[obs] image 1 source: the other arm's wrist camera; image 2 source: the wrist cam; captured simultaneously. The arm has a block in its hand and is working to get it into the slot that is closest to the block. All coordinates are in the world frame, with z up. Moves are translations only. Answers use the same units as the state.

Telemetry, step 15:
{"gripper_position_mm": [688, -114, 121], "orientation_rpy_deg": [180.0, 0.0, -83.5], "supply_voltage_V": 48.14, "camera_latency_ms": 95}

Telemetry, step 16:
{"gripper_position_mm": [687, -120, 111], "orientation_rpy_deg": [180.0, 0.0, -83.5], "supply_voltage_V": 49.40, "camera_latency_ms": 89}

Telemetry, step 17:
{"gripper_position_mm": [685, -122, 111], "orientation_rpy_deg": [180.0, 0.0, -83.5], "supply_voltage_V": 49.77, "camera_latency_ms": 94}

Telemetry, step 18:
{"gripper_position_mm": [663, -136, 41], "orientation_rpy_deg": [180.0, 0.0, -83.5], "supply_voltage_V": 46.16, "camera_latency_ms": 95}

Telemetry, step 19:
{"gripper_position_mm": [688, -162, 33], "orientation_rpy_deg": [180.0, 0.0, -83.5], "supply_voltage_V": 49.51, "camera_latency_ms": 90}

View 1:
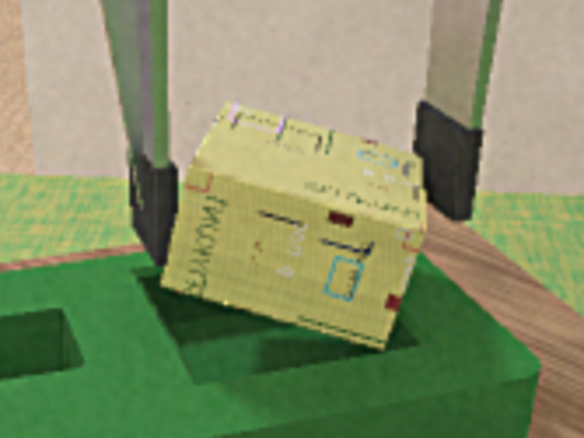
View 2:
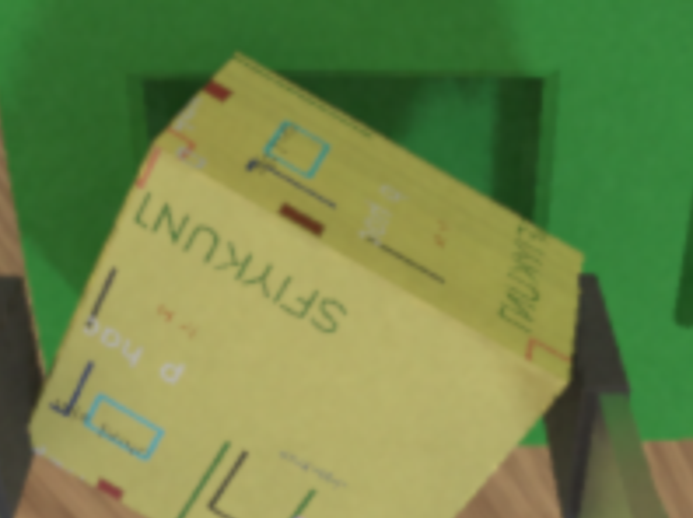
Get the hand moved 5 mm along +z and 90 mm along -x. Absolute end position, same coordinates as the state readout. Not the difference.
[598, -162, 38]

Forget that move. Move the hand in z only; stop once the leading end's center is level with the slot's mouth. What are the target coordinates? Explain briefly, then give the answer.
Now at [688, -162, 33]
Move by [0, 0, -8]
x: 688 + 0 = 688
y: -162 + 0 = -162
z: 33 - 8 = 25
Final answer: [688, -162, 25]

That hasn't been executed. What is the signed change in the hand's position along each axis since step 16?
[1, -42, -78]
